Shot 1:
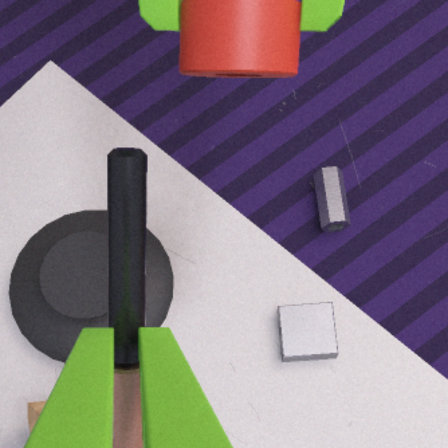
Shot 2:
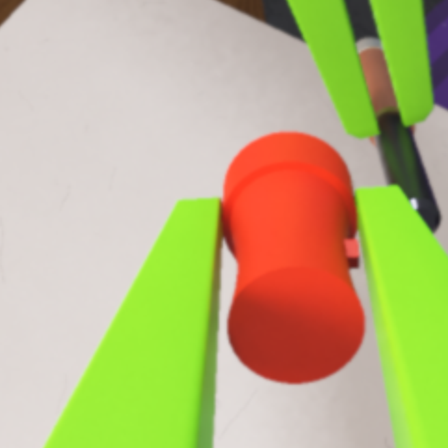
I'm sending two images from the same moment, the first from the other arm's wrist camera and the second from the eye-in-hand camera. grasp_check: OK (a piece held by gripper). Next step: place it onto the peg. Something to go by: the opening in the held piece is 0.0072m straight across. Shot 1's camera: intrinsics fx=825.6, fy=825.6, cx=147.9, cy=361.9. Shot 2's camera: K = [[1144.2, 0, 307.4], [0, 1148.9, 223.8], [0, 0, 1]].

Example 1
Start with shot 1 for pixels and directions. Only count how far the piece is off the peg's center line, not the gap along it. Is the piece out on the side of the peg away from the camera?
No
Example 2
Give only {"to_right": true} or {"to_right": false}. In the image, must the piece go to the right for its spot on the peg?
{"to_right": false}
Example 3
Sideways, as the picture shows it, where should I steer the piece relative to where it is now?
Further left
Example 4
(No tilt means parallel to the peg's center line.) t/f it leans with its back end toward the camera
false
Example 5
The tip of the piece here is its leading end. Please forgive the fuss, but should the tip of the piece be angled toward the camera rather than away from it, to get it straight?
No
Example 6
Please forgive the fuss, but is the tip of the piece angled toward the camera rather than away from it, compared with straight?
Yes
